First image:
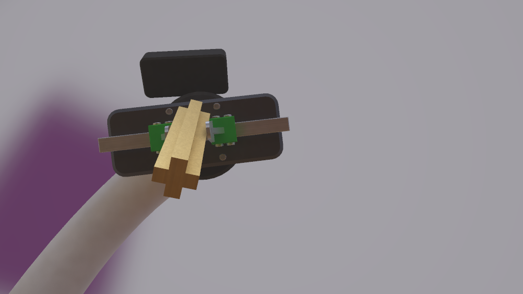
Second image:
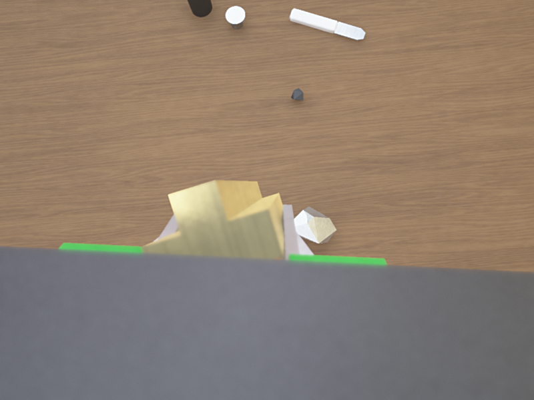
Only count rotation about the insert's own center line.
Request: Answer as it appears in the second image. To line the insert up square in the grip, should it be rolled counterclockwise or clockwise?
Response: clockwise
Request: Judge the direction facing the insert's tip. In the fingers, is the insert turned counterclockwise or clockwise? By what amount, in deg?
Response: clockwise, 20°
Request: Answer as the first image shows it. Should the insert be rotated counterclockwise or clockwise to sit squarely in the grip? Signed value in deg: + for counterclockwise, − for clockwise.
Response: +20
